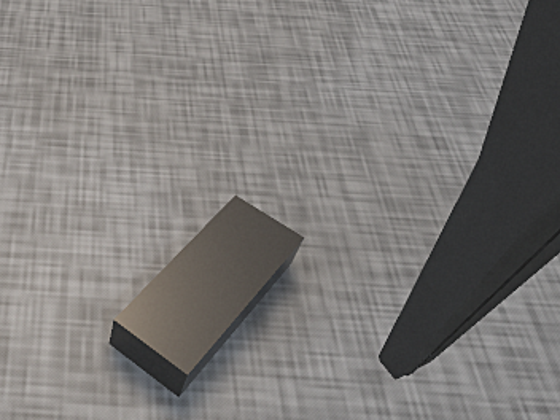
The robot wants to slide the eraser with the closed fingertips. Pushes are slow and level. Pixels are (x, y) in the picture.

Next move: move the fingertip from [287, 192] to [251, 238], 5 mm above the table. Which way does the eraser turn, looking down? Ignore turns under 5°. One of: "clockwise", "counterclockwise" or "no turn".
no turn
